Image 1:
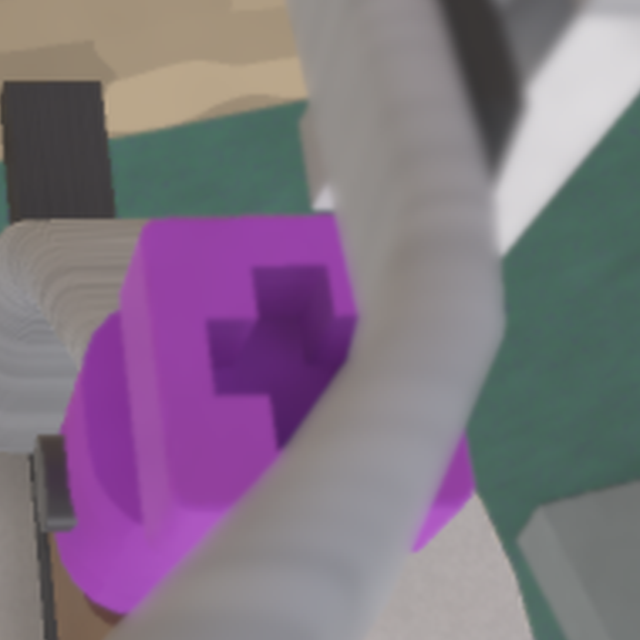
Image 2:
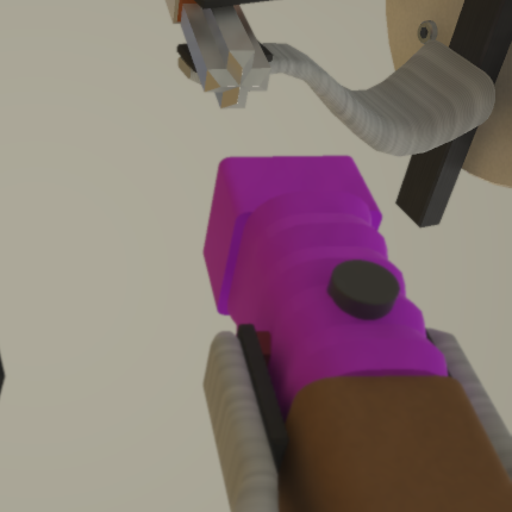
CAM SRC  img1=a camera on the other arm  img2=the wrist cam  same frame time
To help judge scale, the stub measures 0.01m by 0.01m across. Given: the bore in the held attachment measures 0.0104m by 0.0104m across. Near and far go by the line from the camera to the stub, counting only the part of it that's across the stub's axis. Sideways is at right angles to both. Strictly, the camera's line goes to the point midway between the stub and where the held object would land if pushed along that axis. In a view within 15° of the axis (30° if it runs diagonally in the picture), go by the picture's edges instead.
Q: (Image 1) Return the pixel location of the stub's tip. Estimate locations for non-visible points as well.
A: (407, 182)
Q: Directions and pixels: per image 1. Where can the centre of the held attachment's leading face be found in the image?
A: (302, 355)
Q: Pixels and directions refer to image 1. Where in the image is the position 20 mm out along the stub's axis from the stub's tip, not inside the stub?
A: (311, 324)
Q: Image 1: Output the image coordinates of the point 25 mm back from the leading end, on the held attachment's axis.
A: (233, 472)
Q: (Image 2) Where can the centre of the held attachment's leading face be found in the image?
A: (274, 208)
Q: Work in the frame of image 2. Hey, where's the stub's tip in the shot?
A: (239, 86)
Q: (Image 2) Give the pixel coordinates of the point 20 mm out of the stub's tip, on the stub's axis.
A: (269, 156)
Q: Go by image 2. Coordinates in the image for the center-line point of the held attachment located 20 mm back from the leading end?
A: (315, 320)
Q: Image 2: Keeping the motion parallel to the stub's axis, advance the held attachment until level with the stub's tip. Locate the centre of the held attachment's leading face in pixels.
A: (229, 96)
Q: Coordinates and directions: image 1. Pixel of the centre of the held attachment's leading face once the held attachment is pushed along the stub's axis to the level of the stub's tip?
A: (441, 154)
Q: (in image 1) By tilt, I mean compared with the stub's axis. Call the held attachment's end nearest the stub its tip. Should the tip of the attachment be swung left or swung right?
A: It should be swung right.
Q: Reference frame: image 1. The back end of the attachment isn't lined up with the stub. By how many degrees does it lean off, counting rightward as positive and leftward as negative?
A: +2°
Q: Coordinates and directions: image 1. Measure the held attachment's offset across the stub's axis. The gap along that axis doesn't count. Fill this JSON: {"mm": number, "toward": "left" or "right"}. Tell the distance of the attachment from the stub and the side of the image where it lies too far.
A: {"mm": 2, "toward": "right"}
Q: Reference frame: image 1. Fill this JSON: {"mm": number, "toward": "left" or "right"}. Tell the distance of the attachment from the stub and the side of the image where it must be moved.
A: {"mm": 2, "toward": "left"}
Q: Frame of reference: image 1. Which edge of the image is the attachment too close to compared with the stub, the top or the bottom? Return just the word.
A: top
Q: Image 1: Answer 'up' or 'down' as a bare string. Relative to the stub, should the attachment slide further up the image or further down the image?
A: down
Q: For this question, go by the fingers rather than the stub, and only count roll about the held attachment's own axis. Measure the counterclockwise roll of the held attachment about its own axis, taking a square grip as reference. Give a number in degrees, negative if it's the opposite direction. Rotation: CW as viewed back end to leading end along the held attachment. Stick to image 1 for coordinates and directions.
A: 0
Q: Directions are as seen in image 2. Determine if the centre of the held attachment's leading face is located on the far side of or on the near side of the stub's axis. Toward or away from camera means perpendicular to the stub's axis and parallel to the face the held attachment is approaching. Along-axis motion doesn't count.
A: far side
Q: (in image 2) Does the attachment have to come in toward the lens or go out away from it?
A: in
